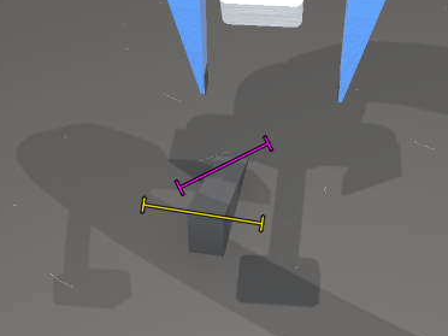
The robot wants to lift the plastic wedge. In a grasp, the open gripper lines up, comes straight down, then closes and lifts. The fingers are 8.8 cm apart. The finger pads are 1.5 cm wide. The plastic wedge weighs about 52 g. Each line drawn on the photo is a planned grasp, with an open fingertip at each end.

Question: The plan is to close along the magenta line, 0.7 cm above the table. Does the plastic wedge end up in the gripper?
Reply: No
